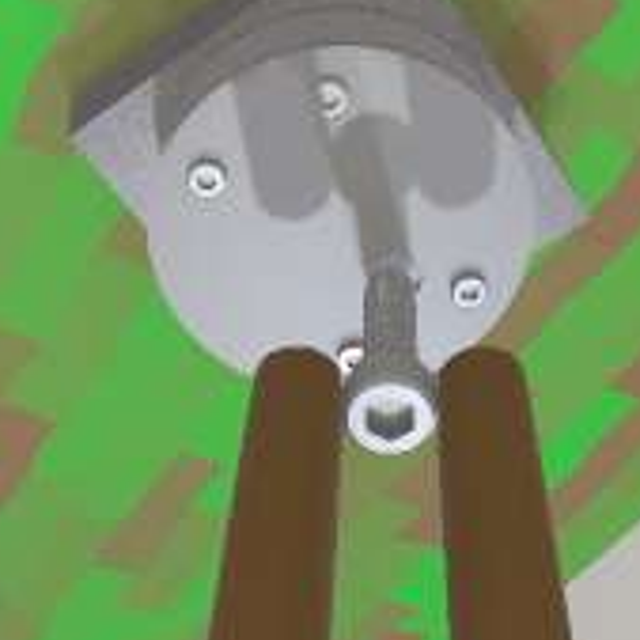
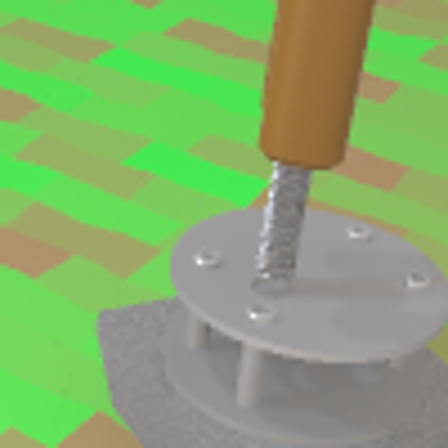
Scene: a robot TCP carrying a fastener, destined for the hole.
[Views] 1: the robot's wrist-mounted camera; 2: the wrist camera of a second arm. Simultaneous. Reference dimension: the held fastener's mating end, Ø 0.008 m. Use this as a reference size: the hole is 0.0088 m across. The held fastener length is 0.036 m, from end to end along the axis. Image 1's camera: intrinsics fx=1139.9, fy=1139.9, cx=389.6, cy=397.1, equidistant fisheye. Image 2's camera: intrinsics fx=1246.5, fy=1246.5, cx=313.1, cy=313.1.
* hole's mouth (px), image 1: (393, 279)
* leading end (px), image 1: (390, 288)
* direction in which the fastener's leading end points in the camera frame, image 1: [0.00, -0.55, 0.83]
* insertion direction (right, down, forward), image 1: [-0.08, -0.57, 0.82]
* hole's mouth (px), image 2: (272, 287)
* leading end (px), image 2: (274, 273)
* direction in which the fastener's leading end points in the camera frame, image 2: [-0.18, 0.88, 0.45]
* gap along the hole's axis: 2.9 mm
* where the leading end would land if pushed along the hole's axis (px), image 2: (272, 285)
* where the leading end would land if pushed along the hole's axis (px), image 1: (388, 279)
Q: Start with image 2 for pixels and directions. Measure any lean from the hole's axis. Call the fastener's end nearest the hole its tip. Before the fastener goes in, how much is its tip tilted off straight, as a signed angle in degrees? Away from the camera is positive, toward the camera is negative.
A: -5°
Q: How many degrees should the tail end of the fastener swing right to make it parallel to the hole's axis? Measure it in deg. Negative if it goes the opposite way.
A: -1
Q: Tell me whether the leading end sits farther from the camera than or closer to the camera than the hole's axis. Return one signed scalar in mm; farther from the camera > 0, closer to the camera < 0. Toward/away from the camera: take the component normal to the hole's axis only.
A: +0.8
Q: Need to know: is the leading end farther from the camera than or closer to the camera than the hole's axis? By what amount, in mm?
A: 0.8 mm farther
